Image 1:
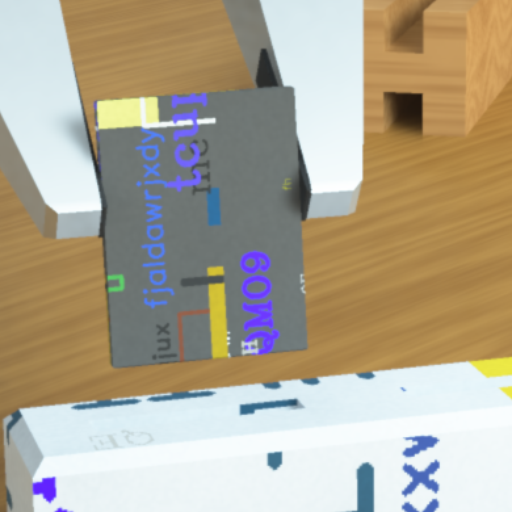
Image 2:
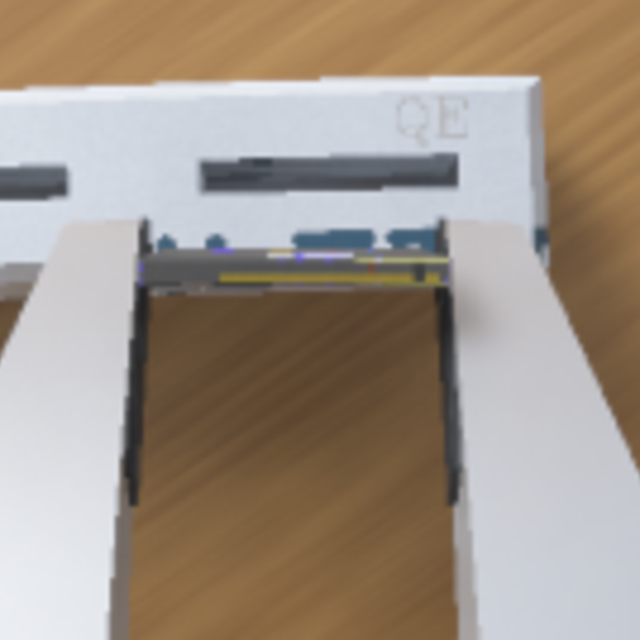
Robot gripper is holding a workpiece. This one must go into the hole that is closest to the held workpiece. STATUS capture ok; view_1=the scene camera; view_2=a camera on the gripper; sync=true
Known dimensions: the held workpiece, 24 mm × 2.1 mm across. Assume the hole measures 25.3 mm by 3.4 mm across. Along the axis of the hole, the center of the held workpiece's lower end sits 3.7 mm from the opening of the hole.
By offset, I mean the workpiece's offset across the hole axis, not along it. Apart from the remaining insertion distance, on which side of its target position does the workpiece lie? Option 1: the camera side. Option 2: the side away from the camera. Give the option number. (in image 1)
2
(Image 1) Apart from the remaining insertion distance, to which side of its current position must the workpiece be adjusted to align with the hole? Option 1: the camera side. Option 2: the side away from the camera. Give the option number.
1
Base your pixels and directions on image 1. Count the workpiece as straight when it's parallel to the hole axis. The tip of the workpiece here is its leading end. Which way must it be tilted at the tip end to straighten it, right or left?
left
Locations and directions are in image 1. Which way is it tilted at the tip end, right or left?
right
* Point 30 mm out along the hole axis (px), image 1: [192, 165]
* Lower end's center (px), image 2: [292, 259]
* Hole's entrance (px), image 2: [329, 173]
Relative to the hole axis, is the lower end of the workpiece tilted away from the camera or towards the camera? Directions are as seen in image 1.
Towards
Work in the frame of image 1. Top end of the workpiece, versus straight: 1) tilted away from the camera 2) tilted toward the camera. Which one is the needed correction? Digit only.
2
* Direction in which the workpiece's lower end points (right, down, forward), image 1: [0.06, 0.99, 0.12]
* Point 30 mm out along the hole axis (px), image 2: [336, 114]
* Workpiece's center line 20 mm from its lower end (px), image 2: [293, 266]
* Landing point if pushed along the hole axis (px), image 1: [209, 386]
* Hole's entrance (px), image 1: [197, 414]
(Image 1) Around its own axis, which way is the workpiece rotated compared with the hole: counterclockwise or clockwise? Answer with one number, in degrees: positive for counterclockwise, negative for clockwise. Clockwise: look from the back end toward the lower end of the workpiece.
-2
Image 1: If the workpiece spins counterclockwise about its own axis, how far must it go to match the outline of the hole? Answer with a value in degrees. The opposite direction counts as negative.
2
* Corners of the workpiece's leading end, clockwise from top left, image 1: [110, 365], [303, 346], [307, 350], [113, 369]
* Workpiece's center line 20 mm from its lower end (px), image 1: [200, 193]
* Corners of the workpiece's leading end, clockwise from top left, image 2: [165, 248], [418, 248], [418, 270], [165, 270]
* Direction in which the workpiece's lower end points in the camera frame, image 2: [0.00, -0.07, 1.00]
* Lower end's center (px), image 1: [209, 357]
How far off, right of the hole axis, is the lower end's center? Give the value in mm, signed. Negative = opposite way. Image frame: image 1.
1.5
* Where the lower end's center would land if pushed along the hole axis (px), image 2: [292, 263]
